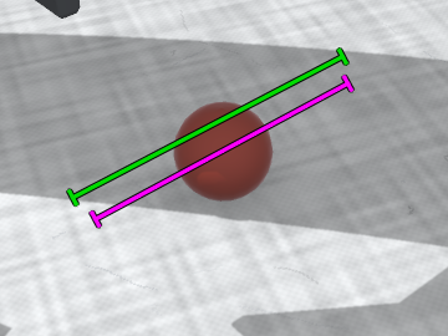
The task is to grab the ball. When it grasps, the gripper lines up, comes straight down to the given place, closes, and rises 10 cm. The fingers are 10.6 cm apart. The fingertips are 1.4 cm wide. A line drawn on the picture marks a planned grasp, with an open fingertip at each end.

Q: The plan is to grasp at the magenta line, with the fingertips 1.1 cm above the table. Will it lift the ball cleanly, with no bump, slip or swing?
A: Yes
